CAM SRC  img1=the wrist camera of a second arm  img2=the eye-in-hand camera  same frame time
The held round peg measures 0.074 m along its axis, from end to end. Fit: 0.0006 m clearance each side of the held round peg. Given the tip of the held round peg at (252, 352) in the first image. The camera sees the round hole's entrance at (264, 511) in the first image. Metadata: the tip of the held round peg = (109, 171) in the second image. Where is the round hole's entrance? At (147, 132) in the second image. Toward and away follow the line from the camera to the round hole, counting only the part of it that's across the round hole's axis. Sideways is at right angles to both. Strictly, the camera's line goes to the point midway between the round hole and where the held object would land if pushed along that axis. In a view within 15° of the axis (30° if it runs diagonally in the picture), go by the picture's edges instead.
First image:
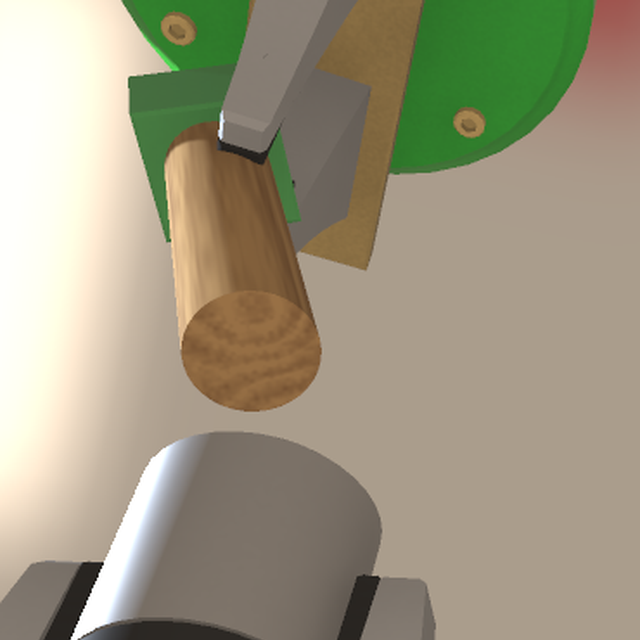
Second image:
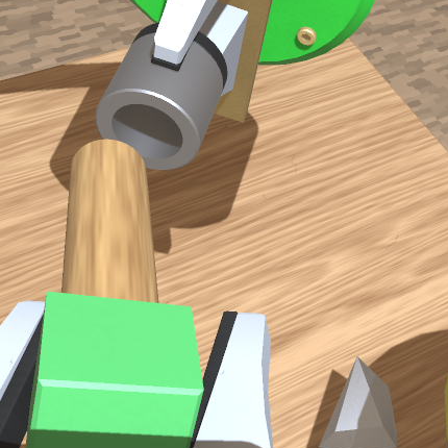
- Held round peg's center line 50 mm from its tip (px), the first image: (221, 185)
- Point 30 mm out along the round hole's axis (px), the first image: (341, 291)
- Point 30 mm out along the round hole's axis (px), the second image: (95, 240)
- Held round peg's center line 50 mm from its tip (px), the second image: (110, 326)
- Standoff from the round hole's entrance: 18 mm
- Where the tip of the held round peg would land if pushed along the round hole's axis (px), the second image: (140, 108)
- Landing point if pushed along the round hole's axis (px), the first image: (195, 495)
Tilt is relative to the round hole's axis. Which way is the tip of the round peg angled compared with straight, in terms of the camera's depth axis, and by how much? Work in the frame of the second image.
Away from the camera, 25°
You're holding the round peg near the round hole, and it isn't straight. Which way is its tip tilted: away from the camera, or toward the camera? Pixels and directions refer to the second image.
away
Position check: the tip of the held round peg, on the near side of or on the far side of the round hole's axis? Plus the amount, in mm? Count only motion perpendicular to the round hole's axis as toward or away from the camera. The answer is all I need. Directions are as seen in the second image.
Near side, 5 mm
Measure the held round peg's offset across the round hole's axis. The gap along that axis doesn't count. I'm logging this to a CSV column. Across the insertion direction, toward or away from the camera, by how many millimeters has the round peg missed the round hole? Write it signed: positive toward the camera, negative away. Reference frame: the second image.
5
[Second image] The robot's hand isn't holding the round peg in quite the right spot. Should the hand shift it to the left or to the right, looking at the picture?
It should shift it to the right.
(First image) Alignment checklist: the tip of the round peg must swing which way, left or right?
left
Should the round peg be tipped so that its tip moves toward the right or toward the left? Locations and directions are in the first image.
Its tip should move toward the left.
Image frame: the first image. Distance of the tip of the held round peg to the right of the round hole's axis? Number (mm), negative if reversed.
-6
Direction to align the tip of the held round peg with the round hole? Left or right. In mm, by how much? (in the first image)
Right, 6 mm
